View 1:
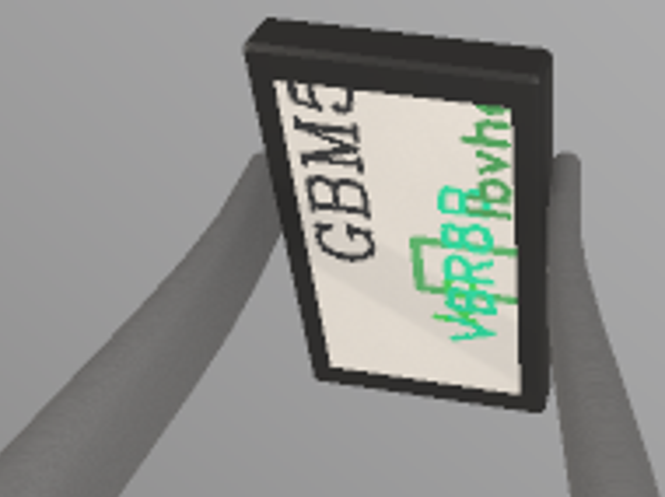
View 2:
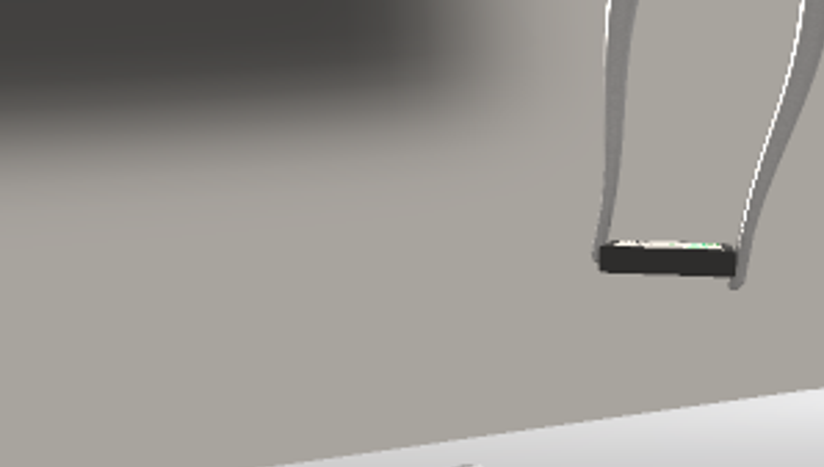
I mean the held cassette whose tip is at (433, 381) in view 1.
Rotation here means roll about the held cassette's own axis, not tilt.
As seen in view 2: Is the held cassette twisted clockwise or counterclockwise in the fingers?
Counterclockwise
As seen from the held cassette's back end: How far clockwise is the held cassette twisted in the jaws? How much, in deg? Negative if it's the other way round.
9
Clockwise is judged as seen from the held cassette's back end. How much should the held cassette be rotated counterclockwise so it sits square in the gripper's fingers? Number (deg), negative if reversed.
9
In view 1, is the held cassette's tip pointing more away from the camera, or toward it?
Away
